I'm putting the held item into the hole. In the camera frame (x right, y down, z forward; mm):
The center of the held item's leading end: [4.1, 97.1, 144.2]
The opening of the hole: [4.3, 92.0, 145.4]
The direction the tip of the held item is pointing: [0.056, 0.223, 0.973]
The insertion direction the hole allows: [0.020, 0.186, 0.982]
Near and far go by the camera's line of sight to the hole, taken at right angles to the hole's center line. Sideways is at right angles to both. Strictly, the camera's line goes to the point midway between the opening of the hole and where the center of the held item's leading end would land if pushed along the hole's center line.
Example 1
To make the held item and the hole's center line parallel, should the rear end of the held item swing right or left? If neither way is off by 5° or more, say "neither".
neither

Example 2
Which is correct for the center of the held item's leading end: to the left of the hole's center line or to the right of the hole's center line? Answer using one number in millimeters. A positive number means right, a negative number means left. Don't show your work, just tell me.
-0.4

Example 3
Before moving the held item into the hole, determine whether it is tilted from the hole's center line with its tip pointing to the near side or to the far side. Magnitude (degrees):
far side, 2°

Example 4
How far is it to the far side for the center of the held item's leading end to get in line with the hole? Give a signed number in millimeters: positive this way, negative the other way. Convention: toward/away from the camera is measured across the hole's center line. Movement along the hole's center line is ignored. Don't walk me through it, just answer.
-5.2
